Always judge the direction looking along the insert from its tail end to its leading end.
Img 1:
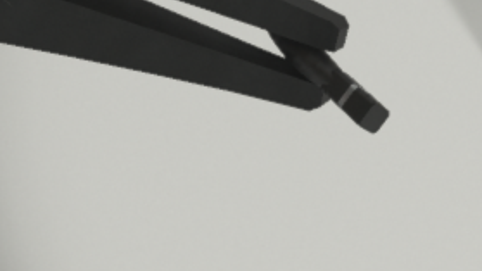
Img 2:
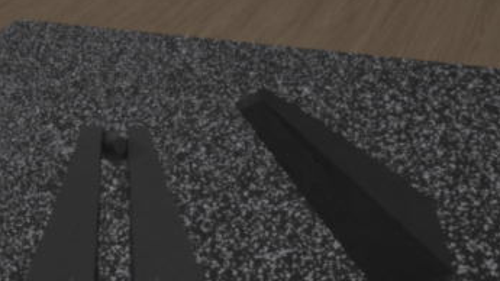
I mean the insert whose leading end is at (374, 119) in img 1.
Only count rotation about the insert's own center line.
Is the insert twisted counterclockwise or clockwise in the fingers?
counterclockwise

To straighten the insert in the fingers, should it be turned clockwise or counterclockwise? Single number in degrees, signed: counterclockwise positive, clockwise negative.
-23
